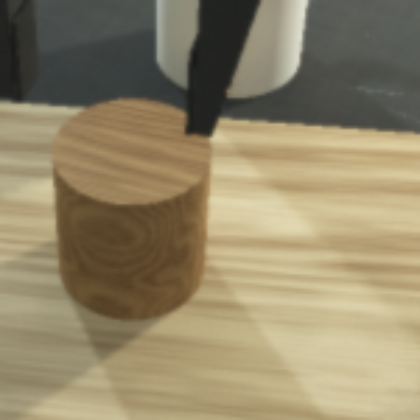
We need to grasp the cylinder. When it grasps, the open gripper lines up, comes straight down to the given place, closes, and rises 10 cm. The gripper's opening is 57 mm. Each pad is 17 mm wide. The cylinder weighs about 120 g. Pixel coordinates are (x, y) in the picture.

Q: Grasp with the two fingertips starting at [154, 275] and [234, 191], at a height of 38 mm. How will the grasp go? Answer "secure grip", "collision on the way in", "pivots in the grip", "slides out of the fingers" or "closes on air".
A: slides out of the fingers
